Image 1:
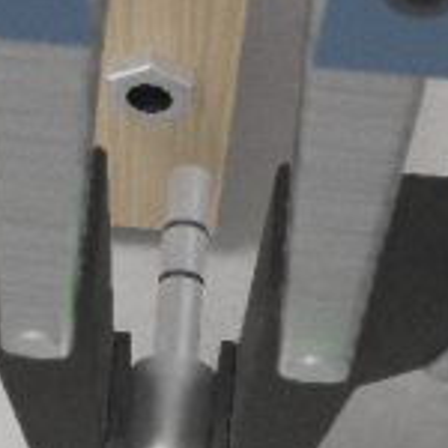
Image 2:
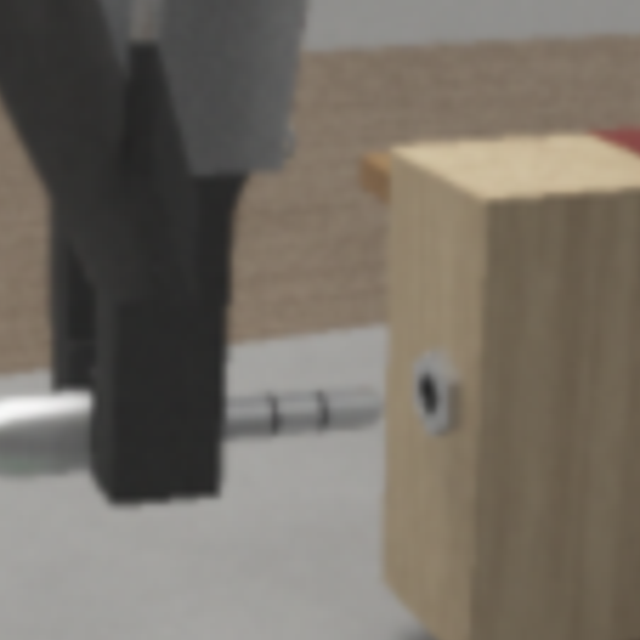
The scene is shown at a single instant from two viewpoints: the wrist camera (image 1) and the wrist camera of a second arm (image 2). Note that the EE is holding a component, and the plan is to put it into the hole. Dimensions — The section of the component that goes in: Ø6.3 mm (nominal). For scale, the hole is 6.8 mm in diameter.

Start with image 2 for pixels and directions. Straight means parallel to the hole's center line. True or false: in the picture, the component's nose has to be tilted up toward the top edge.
True
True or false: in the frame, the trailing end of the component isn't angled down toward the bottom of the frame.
True
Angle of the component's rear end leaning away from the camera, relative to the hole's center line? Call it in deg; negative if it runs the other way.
-1
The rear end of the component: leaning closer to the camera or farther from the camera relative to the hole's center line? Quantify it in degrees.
1 degree closer
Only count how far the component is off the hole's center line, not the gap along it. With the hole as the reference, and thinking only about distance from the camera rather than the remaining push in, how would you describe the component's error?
Closer to the camera than the target
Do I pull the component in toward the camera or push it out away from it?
Push it out away from the camera, 7.2 mm.
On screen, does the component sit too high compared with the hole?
No
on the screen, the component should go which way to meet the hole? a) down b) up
b
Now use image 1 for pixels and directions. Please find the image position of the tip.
(191, 172)
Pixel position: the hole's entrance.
(149, 98)
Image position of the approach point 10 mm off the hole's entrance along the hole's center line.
(142, 163)
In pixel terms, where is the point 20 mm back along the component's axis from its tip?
(179, 304)
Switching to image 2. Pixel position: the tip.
(376, 406)
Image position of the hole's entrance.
(429, 393)
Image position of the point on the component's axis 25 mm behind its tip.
(216, 420)
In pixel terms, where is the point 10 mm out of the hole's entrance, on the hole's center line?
(368, 401)
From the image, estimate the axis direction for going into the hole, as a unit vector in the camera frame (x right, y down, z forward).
[0.93, -0.11, 0.35]
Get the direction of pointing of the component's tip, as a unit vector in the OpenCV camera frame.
[0.93, -0.08, 0.37]
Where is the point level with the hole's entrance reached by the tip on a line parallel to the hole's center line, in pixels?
(448, 397)
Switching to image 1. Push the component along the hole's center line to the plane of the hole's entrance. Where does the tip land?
(198, 96)
